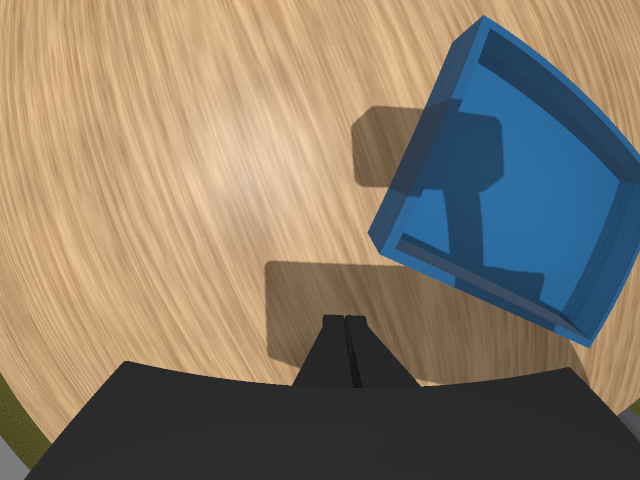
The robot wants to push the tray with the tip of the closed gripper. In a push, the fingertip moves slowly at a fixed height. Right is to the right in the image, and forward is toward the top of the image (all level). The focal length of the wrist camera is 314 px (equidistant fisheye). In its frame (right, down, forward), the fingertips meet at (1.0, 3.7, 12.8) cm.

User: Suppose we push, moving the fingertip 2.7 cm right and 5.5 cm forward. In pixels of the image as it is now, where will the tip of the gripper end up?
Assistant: (416, 196)

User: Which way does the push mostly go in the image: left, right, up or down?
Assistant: up

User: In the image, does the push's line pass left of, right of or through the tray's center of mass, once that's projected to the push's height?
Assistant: Left of it

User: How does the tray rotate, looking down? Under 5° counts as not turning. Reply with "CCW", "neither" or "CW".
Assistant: CW
